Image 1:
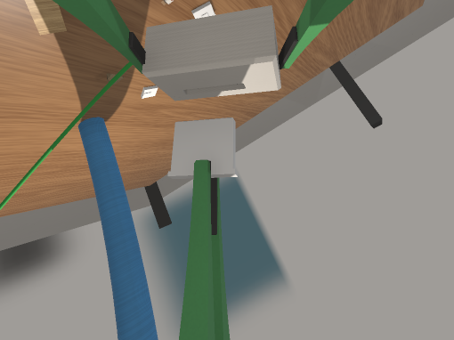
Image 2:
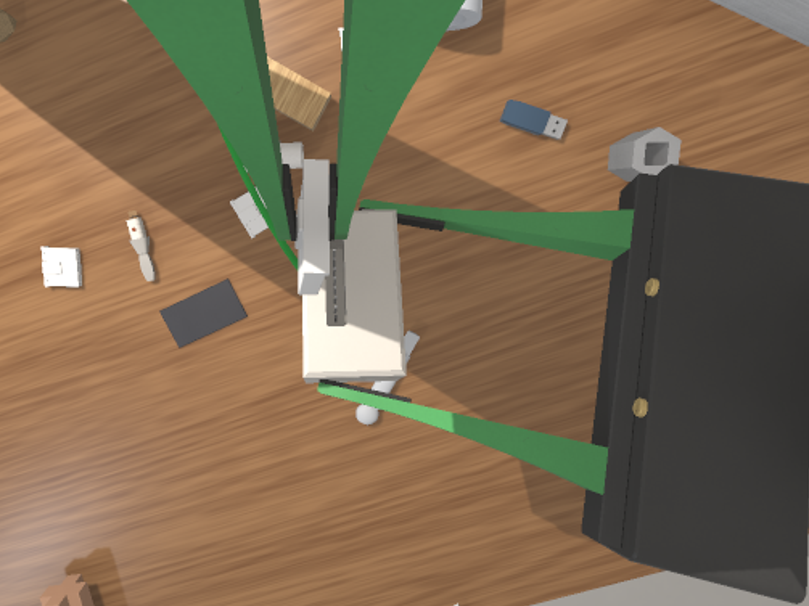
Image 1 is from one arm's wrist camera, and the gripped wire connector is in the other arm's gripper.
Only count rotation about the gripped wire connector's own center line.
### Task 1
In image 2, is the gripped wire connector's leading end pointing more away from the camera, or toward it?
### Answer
away
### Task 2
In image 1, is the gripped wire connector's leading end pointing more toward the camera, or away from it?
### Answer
away
